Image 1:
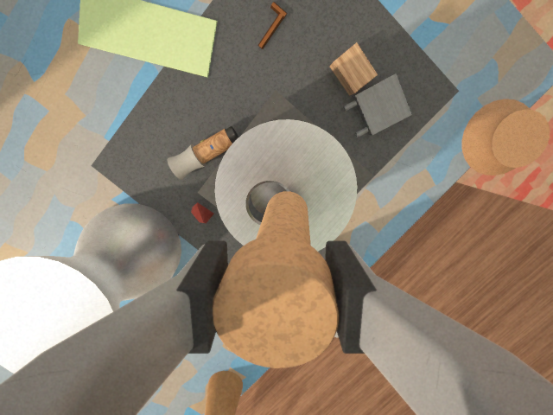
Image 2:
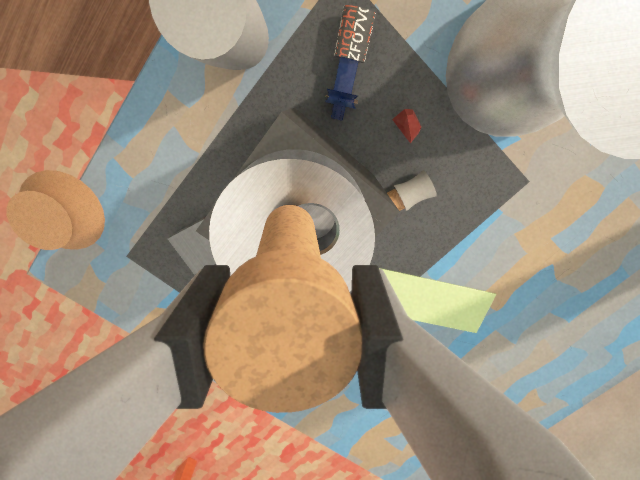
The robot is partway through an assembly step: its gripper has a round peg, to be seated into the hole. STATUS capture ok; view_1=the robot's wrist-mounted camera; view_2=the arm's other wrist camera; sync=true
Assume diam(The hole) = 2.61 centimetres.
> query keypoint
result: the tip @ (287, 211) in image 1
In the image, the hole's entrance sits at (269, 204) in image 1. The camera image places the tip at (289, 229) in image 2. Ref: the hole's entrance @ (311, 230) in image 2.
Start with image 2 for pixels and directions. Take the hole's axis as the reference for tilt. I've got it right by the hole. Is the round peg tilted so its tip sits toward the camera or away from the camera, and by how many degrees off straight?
Tip away from the camera, 4°
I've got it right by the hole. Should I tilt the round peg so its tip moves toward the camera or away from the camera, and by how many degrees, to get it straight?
Tip toward the camera, 4°
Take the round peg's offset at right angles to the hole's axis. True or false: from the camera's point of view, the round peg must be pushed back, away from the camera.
True
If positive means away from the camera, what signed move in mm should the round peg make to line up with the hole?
+1.2 mm
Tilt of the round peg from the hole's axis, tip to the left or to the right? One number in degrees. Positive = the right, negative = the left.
-4
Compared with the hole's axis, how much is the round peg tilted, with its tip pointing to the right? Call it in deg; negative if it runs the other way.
-4
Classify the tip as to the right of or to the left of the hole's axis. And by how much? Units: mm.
Left, 10.7 mm
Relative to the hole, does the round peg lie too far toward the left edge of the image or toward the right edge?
It lies too far toward the left edge.
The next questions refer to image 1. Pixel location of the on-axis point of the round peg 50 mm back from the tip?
(282, 249)
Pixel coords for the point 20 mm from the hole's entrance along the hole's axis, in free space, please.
(268, 213)
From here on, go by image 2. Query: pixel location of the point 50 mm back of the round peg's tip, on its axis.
(288, 271)
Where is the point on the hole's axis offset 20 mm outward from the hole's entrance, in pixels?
(310, 246)
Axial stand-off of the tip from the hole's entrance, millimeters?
5.5 mm
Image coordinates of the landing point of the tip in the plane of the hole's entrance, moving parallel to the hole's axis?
(290, 225)
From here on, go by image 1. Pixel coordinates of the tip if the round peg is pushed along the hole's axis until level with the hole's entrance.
(286, 208)
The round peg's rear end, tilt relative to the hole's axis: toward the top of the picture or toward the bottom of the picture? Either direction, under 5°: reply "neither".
neither
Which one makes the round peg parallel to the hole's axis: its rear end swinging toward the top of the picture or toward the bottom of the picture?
Up
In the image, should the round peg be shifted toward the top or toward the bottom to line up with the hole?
Toward the top
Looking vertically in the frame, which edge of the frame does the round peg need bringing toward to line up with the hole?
The top edge
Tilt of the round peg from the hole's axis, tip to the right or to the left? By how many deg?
Right, 4°
